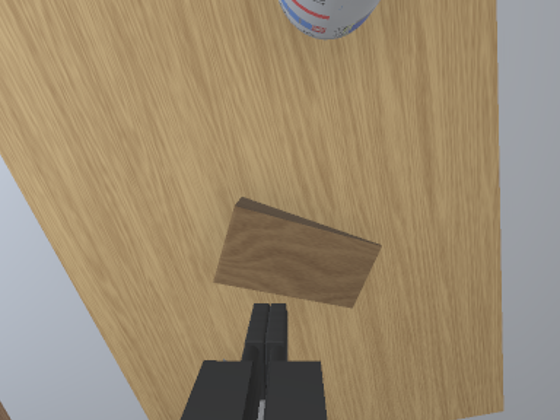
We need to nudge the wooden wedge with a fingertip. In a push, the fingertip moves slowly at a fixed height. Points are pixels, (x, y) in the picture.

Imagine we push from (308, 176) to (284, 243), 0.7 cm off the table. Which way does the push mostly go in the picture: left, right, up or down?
down

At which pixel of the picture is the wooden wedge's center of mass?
(281, 253)

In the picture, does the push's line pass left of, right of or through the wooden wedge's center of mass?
Through it

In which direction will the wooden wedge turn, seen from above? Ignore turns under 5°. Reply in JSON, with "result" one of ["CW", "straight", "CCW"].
{"result": "straight"}
